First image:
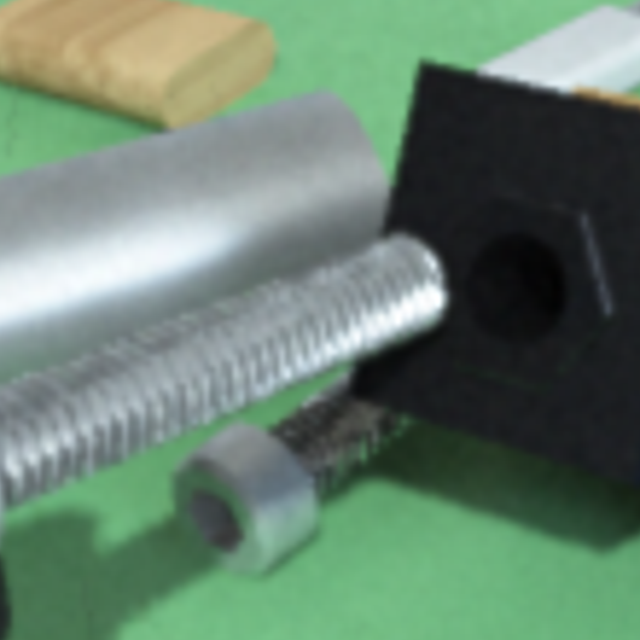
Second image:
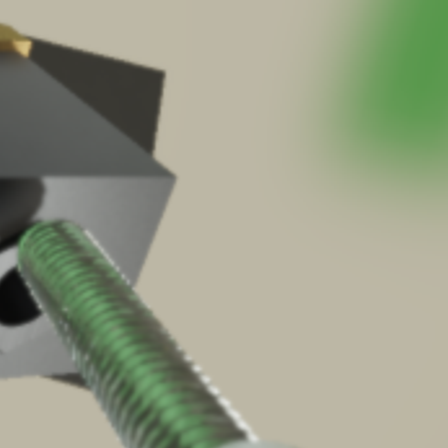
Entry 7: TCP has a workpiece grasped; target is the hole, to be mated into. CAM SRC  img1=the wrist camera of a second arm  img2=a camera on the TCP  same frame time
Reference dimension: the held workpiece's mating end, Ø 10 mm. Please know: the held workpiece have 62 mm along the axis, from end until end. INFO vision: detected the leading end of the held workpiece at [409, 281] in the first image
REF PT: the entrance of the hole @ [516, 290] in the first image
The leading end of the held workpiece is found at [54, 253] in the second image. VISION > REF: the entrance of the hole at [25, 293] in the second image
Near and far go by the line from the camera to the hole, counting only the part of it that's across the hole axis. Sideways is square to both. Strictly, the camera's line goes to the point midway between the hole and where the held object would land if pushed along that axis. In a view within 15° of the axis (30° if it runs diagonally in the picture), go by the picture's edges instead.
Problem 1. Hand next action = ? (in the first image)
Swing the workpiece's tail end 18° up in the image and 15° closer to the camera, pivoting on its tip. Shift the workpiece 9.5 mm closer to the camera. Then push it straight in.
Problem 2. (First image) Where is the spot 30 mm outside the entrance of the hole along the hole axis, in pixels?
[358, 283]
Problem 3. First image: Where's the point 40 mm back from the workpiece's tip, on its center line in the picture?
[80, 417]
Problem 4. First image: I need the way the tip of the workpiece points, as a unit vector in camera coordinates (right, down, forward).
[0.64, -0.26, 0.72]
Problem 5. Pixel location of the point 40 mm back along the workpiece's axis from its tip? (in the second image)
[179, 432]
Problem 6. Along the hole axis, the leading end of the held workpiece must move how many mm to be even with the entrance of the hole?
4.3 mm
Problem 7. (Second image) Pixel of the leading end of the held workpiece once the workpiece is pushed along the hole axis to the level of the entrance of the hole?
[36, 234]
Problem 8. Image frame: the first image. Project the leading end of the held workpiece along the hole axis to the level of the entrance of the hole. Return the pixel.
[430, 282]
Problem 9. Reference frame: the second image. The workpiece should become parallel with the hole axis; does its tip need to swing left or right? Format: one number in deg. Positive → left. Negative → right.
5
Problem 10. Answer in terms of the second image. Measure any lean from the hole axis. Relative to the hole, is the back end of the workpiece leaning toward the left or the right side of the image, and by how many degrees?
Toward the left side, 5 degrees
